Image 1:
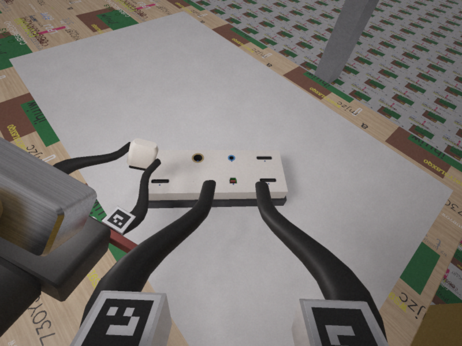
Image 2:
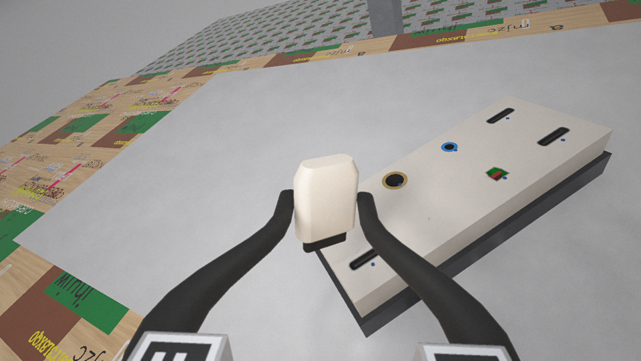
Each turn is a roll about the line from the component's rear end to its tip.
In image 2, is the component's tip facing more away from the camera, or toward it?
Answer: away
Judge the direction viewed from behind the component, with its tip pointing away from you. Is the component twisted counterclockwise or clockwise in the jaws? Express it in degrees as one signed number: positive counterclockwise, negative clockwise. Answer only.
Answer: 28
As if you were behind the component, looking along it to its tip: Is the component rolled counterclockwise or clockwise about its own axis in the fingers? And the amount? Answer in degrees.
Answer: 28° counterclockwise
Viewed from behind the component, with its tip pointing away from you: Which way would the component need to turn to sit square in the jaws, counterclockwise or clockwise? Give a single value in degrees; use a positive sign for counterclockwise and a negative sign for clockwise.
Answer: -28
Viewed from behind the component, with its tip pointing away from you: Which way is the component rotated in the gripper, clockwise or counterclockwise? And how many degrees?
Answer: 28° counterclockwise
